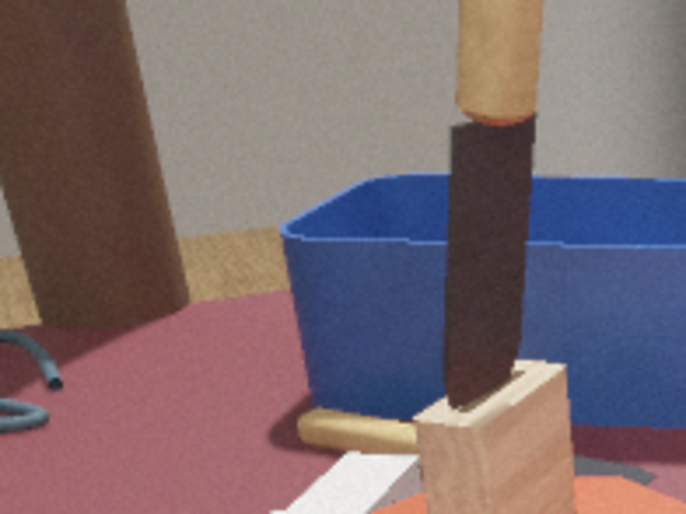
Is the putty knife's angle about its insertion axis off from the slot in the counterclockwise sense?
No.
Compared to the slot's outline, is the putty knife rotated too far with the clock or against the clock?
with
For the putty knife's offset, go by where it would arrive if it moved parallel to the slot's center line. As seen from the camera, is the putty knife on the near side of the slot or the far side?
near
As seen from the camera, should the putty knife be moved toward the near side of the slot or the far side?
far
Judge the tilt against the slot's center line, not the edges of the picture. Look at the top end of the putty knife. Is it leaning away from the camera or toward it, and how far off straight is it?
Toward the camera, 5 degrees
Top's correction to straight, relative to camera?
5° away from the camera.
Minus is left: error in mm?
-2.8 mm
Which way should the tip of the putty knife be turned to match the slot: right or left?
Right
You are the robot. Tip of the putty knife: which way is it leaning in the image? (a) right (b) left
b
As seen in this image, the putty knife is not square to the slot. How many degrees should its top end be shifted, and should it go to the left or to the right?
8 degrees, to the left
